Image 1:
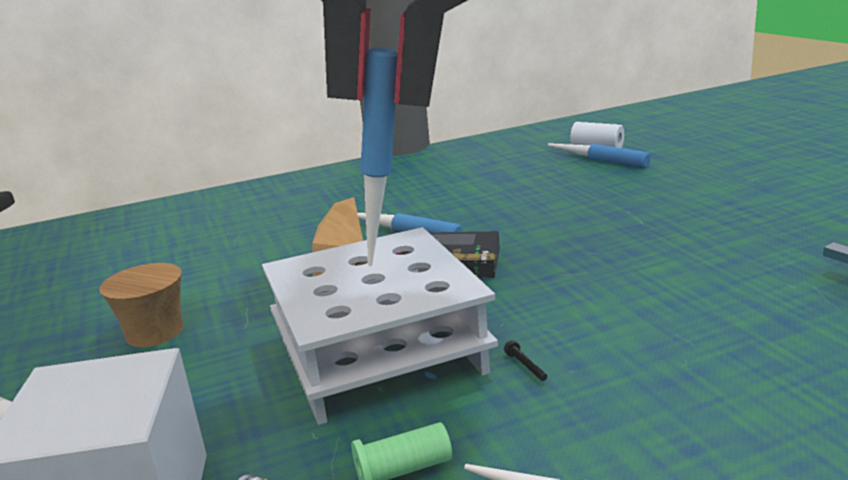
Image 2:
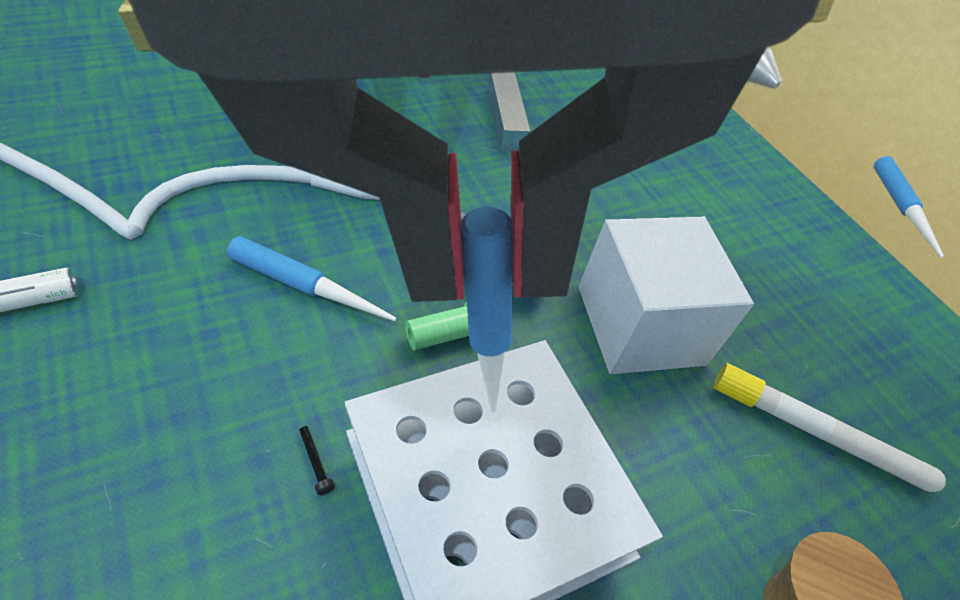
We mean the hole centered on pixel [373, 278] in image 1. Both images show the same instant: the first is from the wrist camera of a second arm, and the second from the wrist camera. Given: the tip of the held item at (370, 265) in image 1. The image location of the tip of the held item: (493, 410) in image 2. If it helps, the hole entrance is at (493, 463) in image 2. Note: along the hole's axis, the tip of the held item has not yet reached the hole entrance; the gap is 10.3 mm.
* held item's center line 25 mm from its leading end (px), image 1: (374, 194)
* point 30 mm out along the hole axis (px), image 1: (362, 198)
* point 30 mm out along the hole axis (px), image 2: (513, 409)
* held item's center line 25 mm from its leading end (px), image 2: (491, 358)
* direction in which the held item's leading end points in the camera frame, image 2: [0.04, 0.63, 0.78]
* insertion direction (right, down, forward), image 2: [-0.14, 0.62, 0.77]
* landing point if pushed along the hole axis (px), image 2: (487, 427)
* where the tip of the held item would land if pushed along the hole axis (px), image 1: (373, 292)
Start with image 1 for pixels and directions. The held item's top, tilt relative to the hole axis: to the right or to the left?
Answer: right
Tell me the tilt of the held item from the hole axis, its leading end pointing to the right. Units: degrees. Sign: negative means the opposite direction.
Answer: -10
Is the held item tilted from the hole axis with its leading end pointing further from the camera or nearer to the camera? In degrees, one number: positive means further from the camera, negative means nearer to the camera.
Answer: 2
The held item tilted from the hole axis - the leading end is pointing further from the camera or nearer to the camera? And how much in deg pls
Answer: 2° further
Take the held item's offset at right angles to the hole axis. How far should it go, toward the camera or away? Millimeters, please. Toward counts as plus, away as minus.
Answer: -10.8 mm
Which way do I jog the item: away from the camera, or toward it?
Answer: away
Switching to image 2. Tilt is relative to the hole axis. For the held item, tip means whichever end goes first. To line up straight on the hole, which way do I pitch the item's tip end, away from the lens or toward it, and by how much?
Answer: Toward the lens, 3°
